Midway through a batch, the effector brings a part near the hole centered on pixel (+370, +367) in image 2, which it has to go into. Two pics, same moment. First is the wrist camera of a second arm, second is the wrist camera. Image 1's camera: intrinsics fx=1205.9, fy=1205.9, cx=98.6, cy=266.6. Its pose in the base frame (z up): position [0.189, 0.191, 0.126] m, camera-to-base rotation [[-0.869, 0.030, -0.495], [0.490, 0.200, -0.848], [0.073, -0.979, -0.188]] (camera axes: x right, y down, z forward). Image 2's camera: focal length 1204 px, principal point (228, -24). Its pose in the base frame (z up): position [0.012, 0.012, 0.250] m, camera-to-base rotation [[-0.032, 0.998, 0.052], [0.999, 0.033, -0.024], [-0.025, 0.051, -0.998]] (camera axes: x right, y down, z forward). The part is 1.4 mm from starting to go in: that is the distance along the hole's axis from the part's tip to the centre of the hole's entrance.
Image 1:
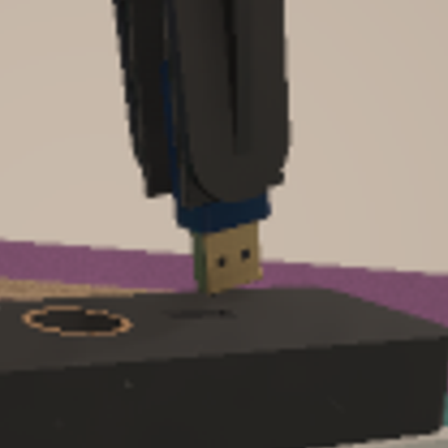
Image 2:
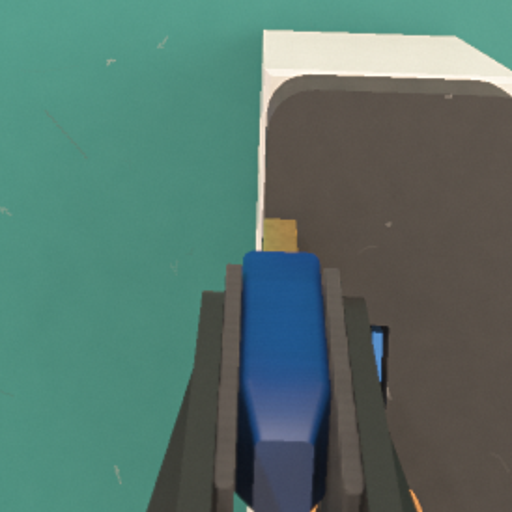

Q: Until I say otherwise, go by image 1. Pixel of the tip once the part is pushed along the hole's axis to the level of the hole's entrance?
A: (228, 292)
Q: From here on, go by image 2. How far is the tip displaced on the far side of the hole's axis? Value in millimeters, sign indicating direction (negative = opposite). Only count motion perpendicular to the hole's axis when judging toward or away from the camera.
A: -18.2
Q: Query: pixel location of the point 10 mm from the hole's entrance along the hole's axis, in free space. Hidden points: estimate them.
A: (377, 395)
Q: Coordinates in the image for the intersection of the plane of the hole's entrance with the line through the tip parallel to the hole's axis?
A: (278, 254)
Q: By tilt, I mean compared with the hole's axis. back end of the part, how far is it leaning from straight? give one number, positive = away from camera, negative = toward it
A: +12.4°
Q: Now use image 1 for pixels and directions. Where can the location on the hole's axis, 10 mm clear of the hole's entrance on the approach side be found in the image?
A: (204, 255)
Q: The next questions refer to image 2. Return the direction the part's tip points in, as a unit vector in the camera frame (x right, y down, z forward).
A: [0.03, -0.27, 0.96]
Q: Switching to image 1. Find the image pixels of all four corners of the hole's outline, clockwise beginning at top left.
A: (160, 312), (220, 308), (237, 315), (175, 319)
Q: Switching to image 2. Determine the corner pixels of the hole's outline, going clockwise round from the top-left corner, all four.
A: (355, 324), (389, 325), (386, 410), (352, 409)
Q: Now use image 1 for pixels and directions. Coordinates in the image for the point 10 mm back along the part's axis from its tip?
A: (224, 232)
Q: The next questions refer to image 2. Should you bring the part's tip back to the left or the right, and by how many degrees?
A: The left, 2.3°
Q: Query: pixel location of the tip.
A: (278, 257)
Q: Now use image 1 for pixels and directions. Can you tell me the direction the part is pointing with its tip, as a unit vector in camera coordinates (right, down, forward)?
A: [0.12, 0.95, 0.29]
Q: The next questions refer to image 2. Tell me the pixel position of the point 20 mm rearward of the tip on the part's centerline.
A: (280, 335)
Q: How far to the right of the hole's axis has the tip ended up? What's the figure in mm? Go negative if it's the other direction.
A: -10.3
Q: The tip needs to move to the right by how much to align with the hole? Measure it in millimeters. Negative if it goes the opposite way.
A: +10.3
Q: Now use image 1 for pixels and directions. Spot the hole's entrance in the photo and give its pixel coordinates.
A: (198, 314)
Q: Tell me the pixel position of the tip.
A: (229, 285)
